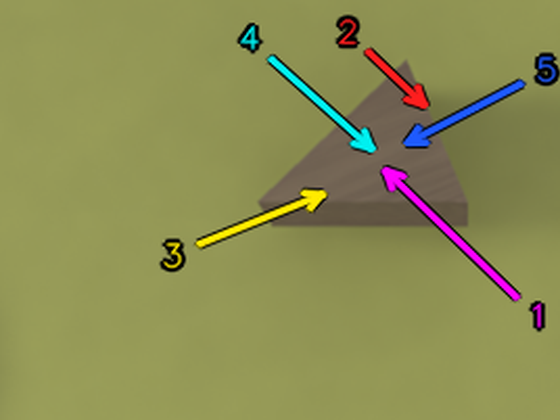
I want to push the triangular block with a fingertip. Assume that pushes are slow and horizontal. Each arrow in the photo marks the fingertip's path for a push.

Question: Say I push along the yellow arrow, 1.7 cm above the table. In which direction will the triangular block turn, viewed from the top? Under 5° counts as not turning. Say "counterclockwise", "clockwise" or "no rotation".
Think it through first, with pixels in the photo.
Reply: The push goes from [199, 244] to [322, 194].
In the photo, it goes mostly right.
The center of mass is at [380, 168].
The push's line passes through the center of mass.
Pushing right, through the center of mass, slides it with almost no turn.
Answer: no rotation
